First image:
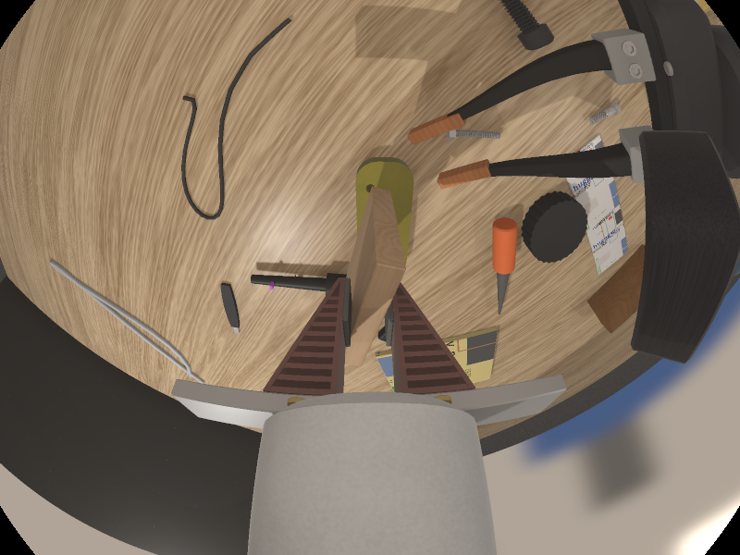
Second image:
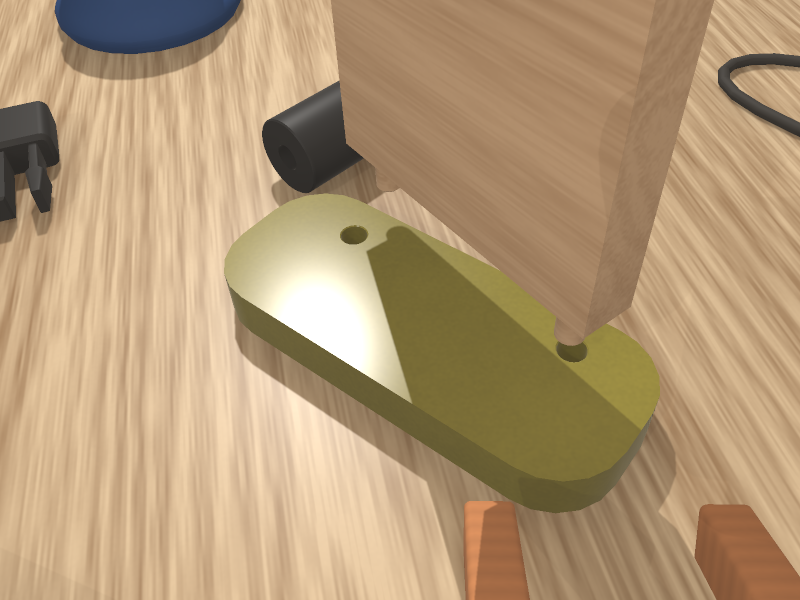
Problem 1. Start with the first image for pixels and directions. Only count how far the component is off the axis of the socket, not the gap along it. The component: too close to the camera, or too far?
Too close
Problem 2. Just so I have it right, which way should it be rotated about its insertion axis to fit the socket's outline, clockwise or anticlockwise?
Anticlockwise
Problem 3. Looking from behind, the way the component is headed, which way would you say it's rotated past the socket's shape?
Clockwise.
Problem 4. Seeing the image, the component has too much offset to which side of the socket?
The left
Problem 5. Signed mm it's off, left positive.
2 mm
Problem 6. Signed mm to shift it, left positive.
-2 mm
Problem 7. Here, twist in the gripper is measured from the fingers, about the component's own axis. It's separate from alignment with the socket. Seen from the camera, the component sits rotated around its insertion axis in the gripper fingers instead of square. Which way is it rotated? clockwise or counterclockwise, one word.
clockwise
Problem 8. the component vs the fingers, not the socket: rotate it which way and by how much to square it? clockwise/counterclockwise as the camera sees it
counterclockwise, 15°
